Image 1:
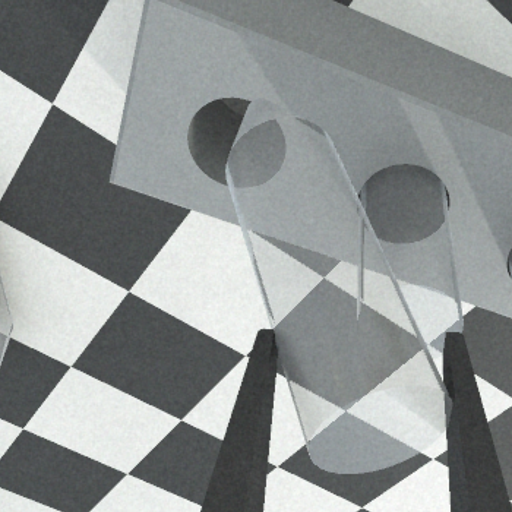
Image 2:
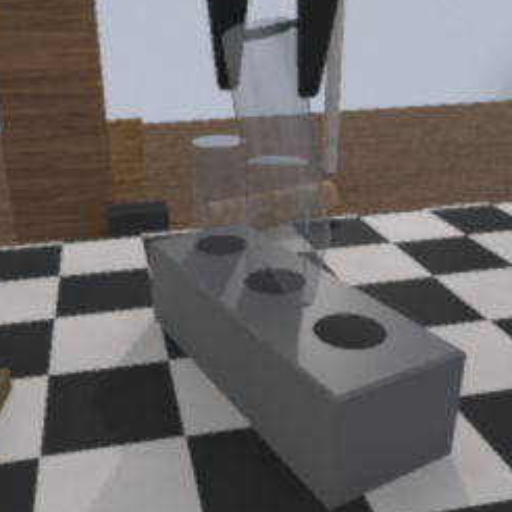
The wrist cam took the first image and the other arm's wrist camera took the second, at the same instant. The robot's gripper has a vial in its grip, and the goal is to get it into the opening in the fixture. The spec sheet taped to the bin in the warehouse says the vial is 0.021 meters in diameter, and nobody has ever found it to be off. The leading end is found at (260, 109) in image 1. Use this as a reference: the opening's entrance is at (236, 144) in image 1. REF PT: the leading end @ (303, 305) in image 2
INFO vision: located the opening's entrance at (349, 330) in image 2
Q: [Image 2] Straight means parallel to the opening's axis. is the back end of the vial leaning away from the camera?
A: yes
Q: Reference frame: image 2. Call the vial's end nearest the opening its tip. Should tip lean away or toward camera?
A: away
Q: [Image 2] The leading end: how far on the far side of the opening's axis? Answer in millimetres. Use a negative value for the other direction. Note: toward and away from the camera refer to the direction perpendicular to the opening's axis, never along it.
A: -8
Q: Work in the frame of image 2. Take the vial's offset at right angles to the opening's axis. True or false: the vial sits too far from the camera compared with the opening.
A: False
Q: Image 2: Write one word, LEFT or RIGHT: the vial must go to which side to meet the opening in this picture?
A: RIGHT
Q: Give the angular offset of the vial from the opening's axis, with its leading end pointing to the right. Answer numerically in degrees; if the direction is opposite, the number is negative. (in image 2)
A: 11
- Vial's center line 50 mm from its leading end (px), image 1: (326, 285)
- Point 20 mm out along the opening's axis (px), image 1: (224, 192)
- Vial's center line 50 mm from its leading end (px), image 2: (275, 133)
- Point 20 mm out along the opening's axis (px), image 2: (353, 271)
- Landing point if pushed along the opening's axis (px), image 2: (302, 341)
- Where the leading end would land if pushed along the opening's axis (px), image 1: (266, 84)
